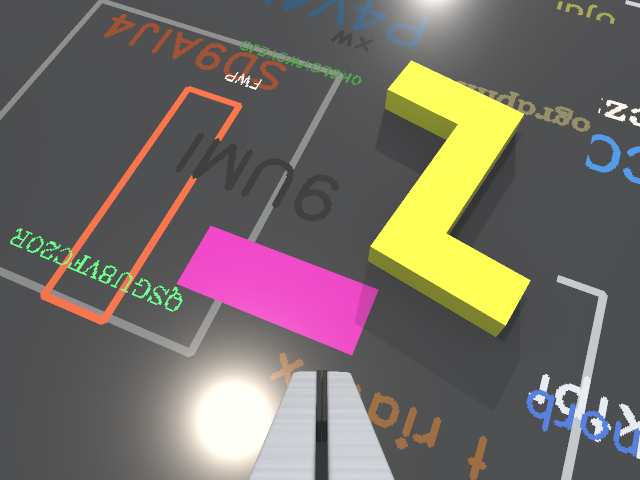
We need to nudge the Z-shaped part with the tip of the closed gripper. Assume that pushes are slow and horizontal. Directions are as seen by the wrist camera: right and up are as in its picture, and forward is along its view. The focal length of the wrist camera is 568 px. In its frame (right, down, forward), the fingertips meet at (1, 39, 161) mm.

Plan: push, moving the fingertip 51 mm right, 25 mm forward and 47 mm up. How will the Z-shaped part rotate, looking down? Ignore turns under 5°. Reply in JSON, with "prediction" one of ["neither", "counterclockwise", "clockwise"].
{"prediction": "counterclockwise"}

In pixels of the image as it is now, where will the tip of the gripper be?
(476, 215)

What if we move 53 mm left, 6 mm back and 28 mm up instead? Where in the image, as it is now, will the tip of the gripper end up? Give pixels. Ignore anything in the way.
(127, 283)

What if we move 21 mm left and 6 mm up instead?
(247, 358)

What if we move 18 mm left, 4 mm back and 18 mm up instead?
(255, 319)

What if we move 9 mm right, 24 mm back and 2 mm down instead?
(360, 410)

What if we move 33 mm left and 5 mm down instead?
(203, 397)
